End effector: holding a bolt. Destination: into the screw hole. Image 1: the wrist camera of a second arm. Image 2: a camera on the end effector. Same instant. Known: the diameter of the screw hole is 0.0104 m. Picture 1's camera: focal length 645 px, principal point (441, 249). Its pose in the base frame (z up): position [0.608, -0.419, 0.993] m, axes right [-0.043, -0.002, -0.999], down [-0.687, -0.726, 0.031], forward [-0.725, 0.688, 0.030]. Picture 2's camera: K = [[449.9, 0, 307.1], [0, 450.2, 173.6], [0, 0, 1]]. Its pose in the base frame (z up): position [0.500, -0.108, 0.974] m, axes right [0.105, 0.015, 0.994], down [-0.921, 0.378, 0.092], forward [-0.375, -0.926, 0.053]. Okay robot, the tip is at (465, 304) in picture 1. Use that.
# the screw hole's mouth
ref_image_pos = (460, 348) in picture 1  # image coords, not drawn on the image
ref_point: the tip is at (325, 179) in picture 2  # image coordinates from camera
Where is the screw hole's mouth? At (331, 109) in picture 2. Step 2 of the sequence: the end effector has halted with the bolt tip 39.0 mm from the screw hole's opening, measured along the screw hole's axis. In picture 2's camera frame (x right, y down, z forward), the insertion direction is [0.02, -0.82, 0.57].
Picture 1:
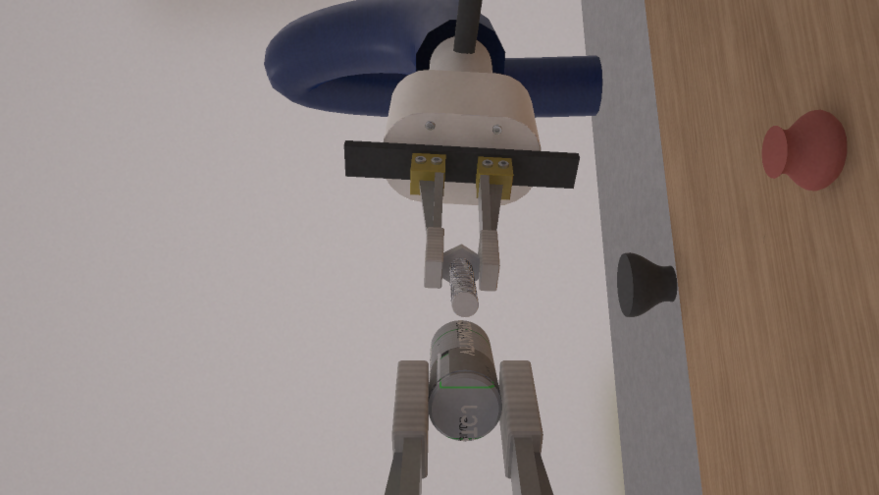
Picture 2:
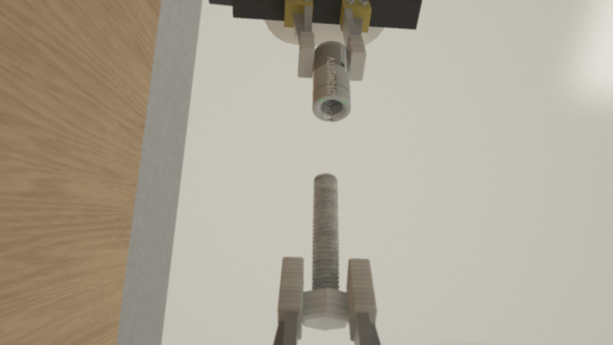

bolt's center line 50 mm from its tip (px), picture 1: (460, 268)
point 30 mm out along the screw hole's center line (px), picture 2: (332, 162)
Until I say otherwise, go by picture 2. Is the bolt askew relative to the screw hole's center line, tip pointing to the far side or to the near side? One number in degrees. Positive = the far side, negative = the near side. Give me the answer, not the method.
0
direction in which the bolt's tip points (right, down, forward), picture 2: [0.02, -0.82, 0.57]
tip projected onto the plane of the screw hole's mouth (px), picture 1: (469, 346)
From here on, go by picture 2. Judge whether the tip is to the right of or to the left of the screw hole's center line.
left
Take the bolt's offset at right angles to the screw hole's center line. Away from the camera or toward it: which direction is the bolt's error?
Toward the camera.
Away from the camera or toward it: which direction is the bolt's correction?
Away from the camera.
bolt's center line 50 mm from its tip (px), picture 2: (325, 299)
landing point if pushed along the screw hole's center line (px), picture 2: (325, 108)
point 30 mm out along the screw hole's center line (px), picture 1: (457, 314)
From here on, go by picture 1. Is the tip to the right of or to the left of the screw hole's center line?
right
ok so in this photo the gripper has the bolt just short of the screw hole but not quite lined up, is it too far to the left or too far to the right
too far to the right
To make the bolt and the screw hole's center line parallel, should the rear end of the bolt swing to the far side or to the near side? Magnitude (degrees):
0 degrees
